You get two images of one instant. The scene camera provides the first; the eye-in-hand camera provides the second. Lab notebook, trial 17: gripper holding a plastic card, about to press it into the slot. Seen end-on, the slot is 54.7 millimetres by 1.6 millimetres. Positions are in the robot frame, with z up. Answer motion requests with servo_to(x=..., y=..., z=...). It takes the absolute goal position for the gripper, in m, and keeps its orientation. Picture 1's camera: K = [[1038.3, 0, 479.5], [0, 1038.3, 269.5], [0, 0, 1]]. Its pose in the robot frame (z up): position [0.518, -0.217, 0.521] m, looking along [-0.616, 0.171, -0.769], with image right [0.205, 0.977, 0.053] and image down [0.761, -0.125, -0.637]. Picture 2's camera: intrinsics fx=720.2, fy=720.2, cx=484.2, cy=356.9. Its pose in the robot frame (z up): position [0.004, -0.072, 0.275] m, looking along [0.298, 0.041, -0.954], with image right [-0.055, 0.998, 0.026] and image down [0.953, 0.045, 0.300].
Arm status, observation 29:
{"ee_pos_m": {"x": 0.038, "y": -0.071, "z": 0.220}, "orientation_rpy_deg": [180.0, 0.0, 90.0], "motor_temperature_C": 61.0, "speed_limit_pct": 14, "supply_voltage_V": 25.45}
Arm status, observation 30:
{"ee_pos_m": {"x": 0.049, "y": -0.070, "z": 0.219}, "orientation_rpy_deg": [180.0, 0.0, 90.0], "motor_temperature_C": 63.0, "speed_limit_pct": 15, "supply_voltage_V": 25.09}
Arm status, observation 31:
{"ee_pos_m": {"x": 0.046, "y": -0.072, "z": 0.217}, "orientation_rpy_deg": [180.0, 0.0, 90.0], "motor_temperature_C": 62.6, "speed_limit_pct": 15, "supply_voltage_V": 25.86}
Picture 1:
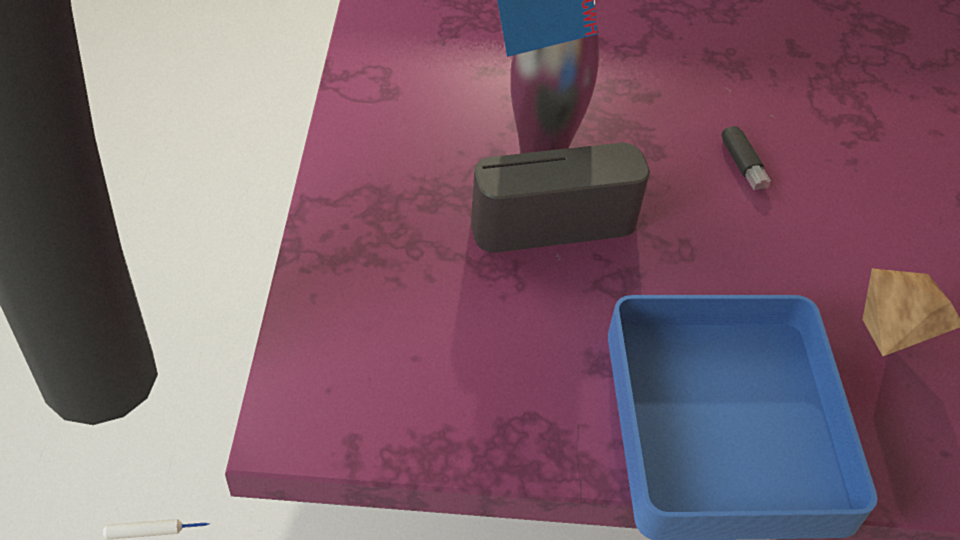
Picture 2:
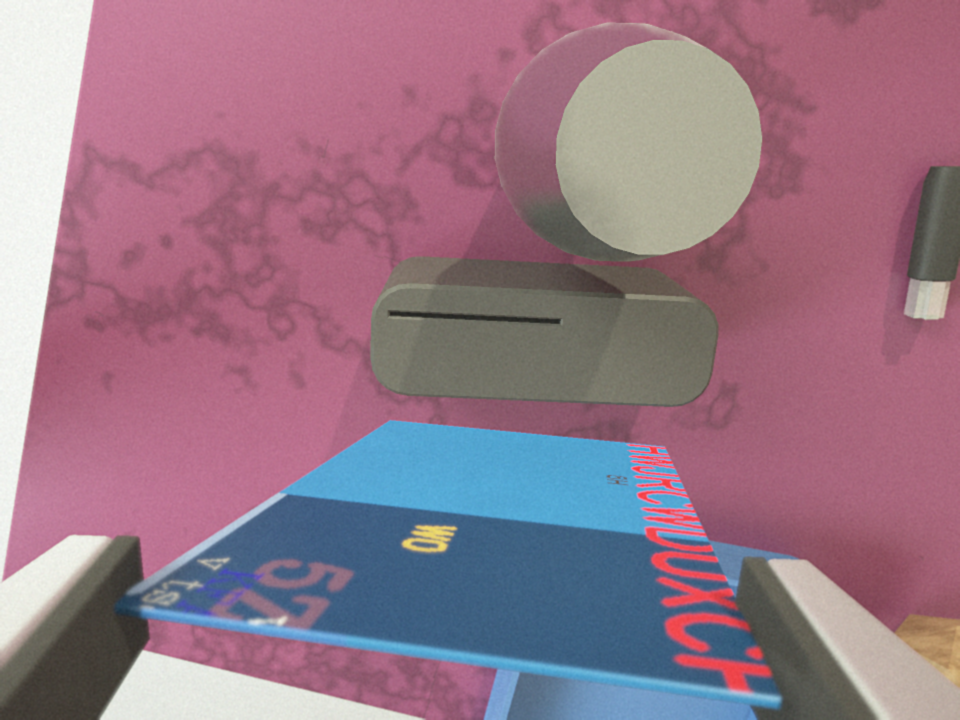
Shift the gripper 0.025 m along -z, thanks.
servo_to(x=0.046, y=-0.072, z=0.192)

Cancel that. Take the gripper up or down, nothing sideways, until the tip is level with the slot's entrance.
servo_to(x=0.046, y=-0.072, z=0.124)

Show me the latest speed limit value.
15%

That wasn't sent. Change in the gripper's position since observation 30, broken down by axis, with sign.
{"x": -0.003, "y": -0.002, "z": -0.002}
